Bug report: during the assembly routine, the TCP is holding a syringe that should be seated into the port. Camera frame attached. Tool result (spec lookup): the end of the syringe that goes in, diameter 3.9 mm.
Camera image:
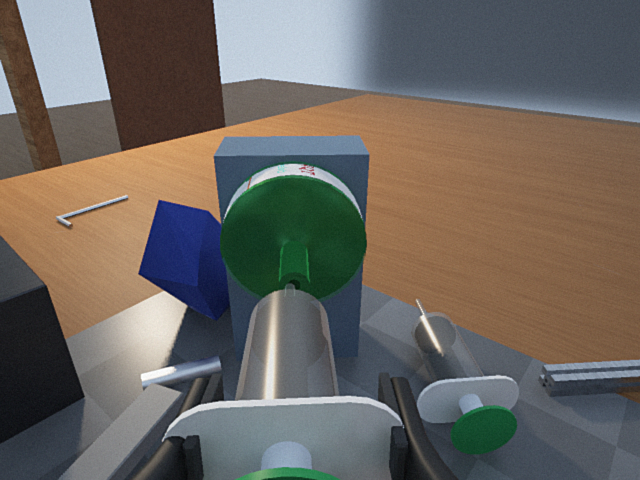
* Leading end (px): (290, 287)
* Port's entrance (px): (294, 285)
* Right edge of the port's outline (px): (300, 285)
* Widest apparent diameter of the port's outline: 13 px
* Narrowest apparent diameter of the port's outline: 11 px
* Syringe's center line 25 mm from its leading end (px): (289, 326)
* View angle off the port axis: 34°
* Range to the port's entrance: 14.4 cm
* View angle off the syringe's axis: 25°
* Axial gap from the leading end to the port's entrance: 2 mm
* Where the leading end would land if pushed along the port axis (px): (290, 285)

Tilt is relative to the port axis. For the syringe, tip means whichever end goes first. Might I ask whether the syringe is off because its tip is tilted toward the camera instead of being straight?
No

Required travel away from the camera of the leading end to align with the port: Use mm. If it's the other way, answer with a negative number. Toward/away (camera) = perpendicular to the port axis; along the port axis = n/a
0

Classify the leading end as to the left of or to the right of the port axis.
Left

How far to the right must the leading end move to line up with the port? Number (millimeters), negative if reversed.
1
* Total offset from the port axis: 1 mm
